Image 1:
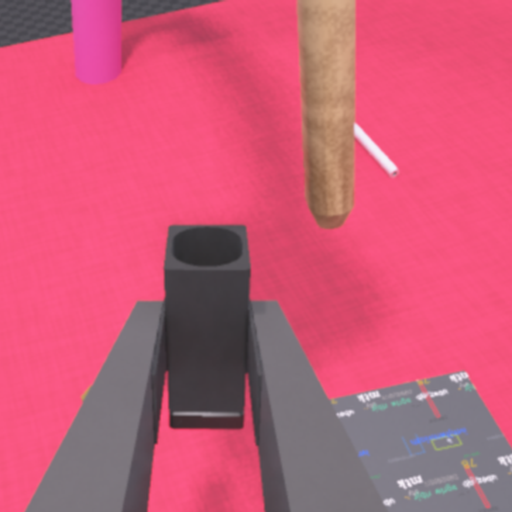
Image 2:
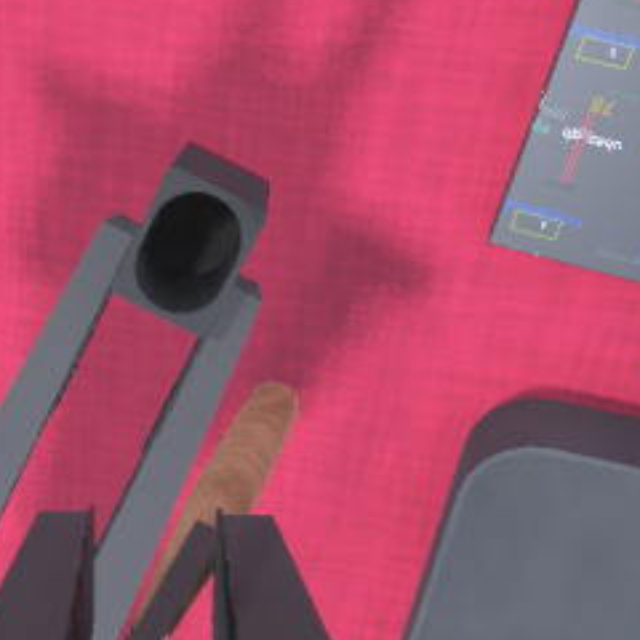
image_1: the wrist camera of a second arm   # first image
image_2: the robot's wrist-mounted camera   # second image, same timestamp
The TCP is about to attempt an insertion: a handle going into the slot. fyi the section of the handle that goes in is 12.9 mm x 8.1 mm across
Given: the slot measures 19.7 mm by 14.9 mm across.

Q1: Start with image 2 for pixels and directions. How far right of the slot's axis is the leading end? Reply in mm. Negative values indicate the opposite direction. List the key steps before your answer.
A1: Leading end at (269, 413), slot at (187, 253)
Gap along the axis ≈ 11.9 mm
Pushed straight in, it lands at (270, 393)
Its miss has a component of 88.2 px right
Scale that way ≈ 6.19 px/mm
Offset = 88.2 / 6.19 = 14.2 mm
=> 14.2
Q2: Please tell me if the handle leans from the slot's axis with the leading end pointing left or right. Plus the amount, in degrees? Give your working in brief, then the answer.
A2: Leading end at (269, 413)
50 mm back along its center line: (207, 527)
If it were straight, that would be at (265, 530)
The difference has a component of 58.1 px left
At about 8.25 px/mm, that's 58.1 / 8.25 = 7.0 mm
Its tail end leans asin(7.0 / 50) = 8° that way, so its leading end points right
=> 8° right
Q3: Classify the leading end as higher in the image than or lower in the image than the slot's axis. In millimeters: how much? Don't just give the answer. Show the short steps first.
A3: Leading end at (269, 413), slot at (187, 253)
Gap along the axis ≈ 11.9 mm
Pushed straight in, it lands at (270, 393)
Its miss has a component of 136.6 px down in the image
Scale that way ≈ 6.12 px/mm
Offset = 136.6 / 6.12 = 22.3 mm
=> 22.3 mm lower
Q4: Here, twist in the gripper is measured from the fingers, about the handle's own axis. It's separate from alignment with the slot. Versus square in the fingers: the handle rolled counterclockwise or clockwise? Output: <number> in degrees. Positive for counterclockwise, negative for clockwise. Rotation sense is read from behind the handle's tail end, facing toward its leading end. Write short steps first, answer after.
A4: Across its leading end, its midline runs from (256, 406) to (283, 420)
Square in the fingers, that would run from (254, 412) to (285, 414)
So it's rolled about 24° clockwise
=> -24
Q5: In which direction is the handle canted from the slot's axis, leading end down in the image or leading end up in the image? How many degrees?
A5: 0°
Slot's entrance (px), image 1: (207, 245)
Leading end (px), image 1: (329, 219)
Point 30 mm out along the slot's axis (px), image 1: (207, 99)
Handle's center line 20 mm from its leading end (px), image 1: (327, 111)
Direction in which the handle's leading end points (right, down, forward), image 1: [0.14, 0.80, 0.59]
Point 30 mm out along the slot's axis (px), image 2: (173, 291)
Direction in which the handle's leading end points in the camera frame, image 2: [0.27, -0.39, 0.88]
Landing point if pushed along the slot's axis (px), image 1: (323, 276)
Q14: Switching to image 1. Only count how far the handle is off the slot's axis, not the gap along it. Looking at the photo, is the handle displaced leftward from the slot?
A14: No
